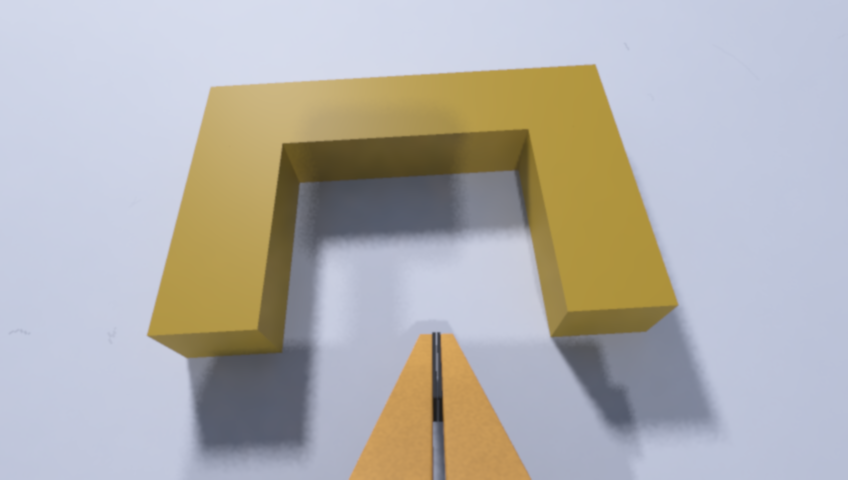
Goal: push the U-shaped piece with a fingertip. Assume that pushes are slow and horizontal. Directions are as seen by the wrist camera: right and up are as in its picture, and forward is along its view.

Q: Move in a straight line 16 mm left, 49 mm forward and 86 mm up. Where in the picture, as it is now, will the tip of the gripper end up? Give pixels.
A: (385, 61)

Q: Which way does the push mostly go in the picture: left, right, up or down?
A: up

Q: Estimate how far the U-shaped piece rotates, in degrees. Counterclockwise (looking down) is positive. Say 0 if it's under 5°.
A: 0
